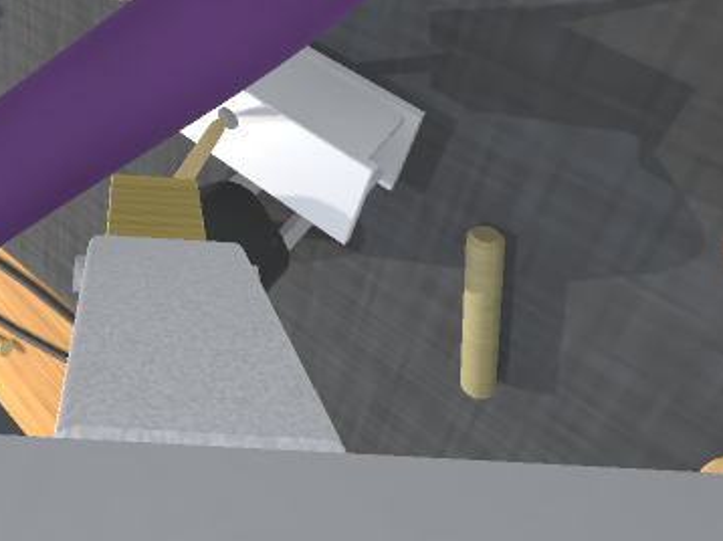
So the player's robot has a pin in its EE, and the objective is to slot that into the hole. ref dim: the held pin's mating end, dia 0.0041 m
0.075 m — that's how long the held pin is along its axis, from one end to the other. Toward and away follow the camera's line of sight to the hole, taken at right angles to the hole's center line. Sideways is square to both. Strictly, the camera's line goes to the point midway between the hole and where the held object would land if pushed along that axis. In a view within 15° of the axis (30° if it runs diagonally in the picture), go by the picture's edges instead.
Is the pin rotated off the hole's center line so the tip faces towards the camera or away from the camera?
away
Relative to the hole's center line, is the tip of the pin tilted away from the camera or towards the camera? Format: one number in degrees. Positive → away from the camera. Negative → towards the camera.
+25.8
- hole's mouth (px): [227, 118]
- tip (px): [222, 118]
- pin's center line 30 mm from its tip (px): [192, 164]
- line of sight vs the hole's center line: 49.5°
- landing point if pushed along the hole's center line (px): [226, 116]
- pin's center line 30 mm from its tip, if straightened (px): [149, 179]
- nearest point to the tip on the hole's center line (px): [224, 121]
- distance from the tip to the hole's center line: 0.7 mm
